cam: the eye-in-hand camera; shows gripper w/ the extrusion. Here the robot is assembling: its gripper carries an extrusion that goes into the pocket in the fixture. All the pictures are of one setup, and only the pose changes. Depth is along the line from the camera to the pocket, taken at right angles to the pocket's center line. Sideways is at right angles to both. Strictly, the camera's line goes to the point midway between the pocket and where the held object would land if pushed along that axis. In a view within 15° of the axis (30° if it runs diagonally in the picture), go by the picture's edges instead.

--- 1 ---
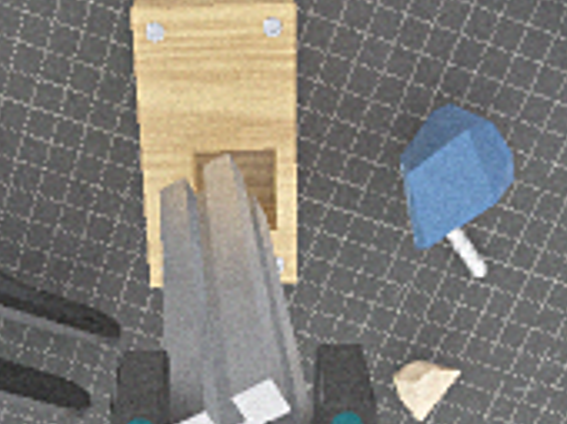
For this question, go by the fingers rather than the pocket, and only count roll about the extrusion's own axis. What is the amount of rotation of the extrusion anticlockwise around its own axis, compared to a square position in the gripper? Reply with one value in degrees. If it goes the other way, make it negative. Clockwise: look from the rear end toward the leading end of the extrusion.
+27
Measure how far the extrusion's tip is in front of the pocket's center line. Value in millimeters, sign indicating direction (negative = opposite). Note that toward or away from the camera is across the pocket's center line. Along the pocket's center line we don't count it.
0
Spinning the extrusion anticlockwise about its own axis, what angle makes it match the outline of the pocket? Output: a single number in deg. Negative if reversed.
-27
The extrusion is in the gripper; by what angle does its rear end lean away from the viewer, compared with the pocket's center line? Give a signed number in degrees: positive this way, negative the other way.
+5
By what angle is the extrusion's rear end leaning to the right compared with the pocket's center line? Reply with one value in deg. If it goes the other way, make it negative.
+4
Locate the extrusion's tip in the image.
[213, 203]
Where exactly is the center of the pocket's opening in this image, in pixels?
[235, 191]
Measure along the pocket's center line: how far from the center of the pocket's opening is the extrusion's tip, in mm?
Unclear at this size: probably 0 to 19 mm. A closer look would help.

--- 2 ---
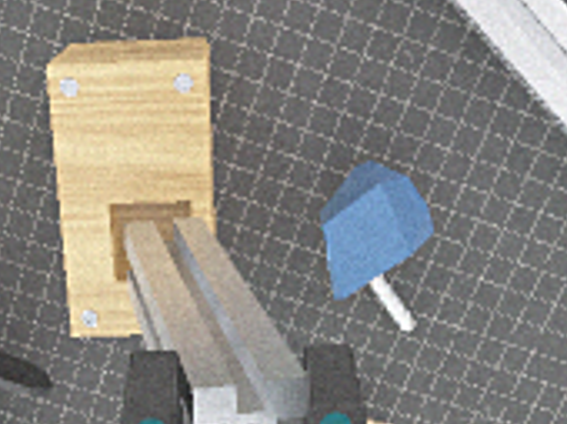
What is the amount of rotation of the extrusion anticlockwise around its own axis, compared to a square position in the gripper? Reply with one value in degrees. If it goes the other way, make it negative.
0
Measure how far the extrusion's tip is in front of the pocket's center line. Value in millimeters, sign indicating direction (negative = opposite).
0
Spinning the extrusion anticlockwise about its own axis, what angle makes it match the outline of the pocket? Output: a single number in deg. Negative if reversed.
0
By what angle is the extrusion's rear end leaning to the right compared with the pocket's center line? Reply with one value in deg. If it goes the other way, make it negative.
+11
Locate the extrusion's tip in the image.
[165, 257]
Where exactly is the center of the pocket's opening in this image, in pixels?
[152, 242]
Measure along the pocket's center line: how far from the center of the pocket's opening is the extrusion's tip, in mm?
Unclear at this size: probably 0 to 20 mm. A closer look would help.

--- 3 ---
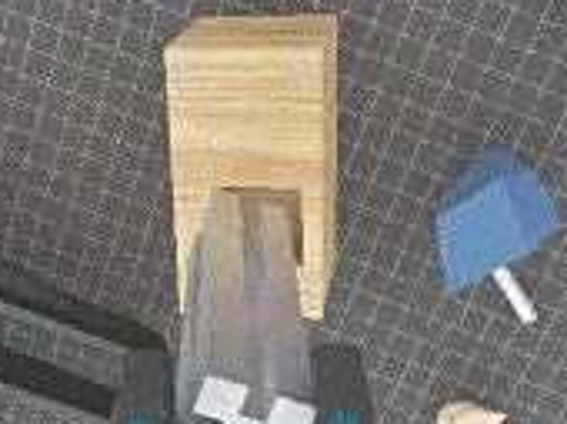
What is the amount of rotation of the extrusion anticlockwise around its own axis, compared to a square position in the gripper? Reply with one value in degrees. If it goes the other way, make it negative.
-21
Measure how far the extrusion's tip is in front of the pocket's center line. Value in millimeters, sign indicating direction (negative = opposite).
+1
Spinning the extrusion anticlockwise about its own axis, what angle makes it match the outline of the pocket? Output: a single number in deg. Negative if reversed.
+21
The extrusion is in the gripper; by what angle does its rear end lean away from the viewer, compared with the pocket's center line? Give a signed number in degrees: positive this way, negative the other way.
-4
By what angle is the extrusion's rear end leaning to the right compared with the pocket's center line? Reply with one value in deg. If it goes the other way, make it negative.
+9
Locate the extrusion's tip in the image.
[236, 233]
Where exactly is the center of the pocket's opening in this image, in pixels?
[262, 227]
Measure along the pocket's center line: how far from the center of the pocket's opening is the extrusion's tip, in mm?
13 mm

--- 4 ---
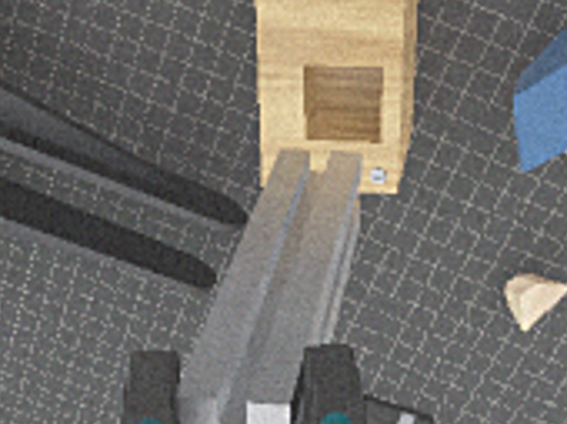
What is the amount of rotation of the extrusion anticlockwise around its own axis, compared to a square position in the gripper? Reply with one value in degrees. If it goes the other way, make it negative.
+1
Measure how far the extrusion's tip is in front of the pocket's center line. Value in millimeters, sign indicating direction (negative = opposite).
-4
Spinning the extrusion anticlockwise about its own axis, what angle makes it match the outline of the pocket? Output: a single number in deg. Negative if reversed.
0
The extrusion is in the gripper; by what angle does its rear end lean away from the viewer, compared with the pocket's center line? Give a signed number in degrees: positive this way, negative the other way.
0
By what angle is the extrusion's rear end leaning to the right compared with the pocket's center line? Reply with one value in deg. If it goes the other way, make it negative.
+1
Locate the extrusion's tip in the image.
[320, 187]
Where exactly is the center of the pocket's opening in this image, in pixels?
[342, 104]
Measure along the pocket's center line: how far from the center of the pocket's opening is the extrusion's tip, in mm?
44 mm

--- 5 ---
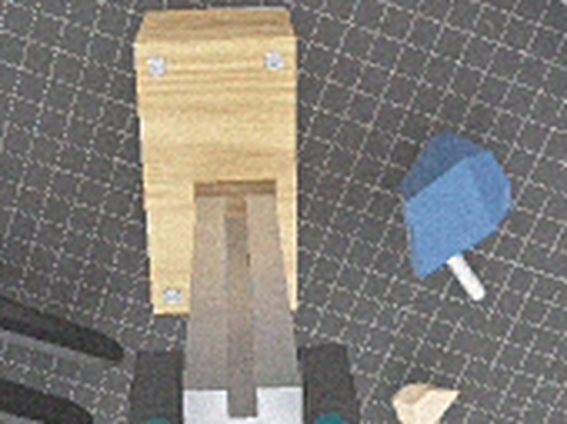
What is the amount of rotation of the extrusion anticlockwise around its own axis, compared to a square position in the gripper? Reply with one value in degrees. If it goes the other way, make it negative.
0
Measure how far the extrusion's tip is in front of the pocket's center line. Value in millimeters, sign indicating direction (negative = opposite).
0
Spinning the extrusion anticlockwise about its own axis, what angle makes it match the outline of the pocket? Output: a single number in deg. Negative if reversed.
0
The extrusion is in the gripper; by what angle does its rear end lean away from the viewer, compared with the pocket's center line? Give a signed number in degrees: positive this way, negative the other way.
0
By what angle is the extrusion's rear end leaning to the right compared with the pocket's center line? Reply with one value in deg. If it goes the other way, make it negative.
0
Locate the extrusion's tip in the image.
[236, 233]
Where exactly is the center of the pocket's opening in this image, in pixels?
[236, 220]
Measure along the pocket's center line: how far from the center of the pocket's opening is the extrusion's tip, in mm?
Unclear at this size: probably 0 to 19 mm. A closer look would help.

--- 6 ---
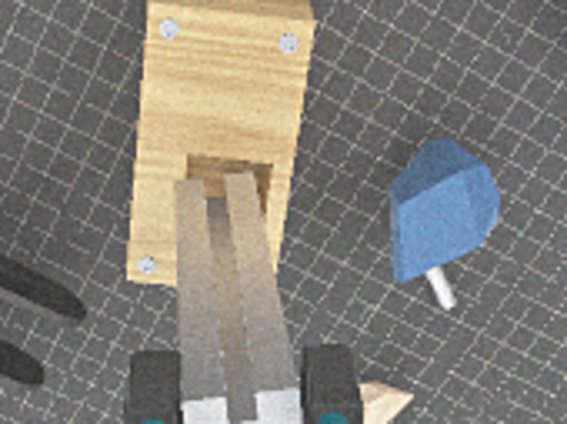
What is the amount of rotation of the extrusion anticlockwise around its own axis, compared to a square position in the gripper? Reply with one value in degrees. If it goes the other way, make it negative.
+4
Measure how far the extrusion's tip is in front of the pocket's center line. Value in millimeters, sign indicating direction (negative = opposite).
-2
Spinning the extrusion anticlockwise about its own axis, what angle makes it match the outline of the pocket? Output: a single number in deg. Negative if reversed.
-13
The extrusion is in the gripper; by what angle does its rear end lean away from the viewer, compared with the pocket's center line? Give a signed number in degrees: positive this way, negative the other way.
0
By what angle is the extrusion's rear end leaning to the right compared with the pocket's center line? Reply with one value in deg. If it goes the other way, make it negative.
+3
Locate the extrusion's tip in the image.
[217, 213]
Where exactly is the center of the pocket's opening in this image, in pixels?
[225, 199]
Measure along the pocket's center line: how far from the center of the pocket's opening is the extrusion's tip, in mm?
6 mm

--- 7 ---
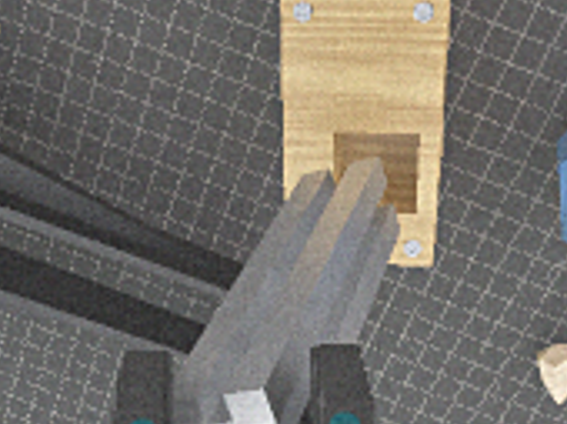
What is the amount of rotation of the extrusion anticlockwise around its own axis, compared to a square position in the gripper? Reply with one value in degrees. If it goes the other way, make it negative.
+18
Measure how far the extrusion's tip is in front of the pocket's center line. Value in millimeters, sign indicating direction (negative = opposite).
-2
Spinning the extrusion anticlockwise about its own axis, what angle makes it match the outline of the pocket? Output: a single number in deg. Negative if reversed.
-18
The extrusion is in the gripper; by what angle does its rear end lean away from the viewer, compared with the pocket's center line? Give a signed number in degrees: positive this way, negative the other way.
+1
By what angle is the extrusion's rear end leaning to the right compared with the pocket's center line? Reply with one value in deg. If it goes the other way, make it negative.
-6
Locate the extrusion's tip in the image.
[351, 202]
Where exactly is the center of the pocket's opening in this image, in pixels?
[375, 173]
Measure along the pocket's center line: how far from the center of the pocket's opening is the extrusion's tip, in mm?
15 mm
